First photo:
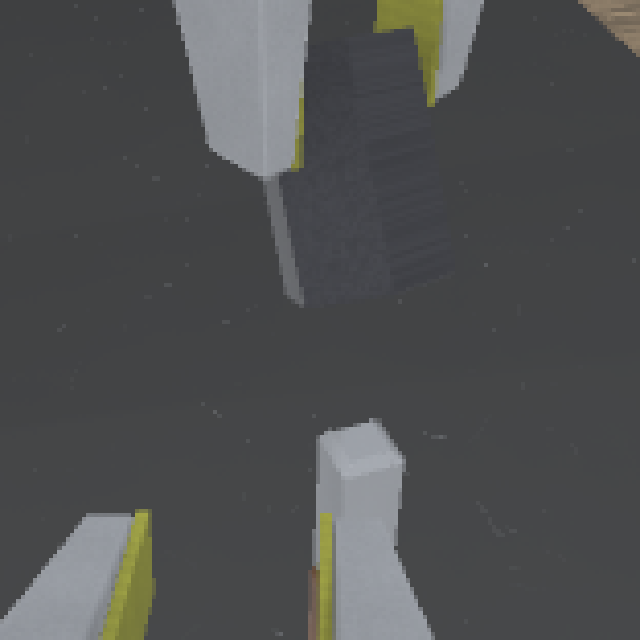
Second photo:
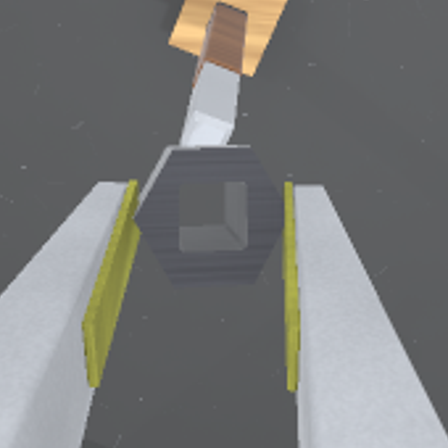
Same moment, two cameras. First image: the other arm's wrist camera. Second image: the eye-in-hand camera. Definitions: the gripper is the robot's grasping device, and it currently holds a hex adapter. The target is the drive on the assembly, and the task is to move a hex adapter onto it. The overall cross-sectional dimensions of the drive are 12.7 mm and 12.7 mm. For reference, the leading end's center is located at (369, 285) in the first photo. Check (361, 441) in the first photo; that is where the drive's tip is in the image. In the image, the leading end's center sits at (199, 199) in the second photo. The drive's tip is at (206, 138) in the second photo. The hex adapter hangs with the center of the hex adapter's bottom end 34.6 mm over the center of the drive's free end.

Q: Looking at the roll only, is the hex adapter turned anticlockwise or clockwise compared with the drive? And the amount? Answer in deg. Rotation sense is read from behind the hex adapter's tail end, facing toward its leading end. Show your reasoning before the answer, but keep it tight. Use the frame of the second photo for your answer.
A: Across its leading end, its midline runs from (140, 201) to (256, 197)
Matched to the drive, that would run from (144, 178) to (252, 219)
So it's rolled about 22° anticlockwise
Answer: anticlockwise, 22°
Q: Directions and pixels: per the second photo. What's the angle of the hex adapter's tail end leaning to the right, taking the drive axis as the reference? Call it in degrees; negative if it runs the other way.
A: 5
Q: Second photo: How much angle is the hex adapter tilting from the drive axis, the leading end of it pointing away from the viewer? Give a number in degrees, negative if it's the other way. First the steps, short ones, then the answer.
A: Leading end at (199, 199)
30 mm back along its center line: (208, 211)
If it were straight, that would be at (185, 278)
The difference has a component of 58.0 px toward the viewer
At about 3.91 px/mm, that's 58.0 / 3.91 = 14.8 mm
Its tail end leans asin(14.8 / 30) = 30° that way, so its leading end points away from the viewer
Answer: 30
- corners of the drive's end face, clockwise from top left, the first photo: (325, 430), (375, 416), (398, 452), (347, 466)
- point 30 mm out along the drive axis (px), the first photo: (371, 315)
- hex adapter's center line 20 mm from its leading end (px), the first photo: (347, 170)
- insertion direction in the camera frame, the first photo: [-0.03, 0.77, 0.64]
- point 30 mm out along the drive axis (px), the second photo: (196, 195)
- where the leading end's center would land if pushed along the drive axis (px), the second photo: (210, 132)
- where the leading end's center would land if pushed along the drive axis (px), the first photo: (358, 432)
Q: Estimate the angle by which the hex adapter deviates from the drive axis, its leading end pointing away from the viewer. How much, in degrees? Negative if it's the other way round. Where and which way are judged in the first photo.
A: -26
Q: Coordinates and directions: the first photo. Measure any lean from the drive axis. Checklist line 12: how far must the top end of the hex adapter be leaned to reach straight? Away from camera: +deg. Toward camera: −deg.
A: -26°
